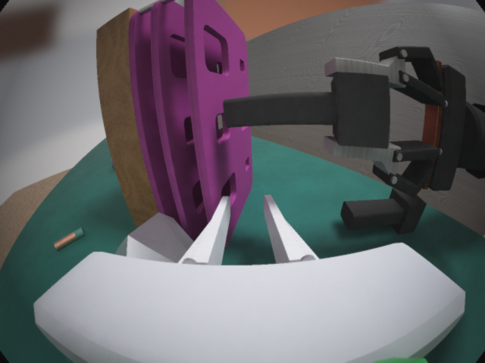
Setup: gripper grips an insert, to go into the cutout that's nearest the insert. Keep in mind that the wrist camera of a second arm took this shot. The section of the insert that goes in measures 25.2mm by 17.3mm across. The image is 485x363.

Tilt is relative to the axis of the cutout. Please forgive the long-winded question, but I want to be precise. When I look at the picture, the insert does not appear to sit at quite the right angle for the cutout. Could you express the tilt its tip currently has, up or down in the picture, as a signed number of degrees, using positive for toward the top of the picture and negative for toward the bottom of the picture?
-3°
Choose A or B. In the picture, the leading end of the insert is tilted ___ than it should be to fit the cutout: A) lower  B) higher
A
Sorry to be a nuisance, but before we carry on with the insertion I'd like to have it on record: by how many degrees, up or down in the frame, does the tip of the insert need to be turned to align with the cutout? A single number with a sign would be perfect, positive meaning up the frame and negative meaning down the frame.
+3°
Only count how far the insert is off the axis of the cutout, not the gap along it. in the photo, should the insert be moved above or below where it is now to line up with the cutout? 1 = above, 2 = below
2
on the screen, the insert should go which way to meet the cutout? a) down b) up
a
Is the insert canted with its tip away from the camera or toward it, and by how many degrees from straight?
Tip away from the camera, 10°
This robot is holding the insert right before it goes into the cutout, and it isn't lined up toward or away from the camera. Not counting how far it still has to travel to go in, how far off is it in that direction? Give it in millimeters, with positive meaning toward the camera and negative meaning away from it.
+8.5 mm
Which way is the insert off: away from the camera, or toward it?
toward
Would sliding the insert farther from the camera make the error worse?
No
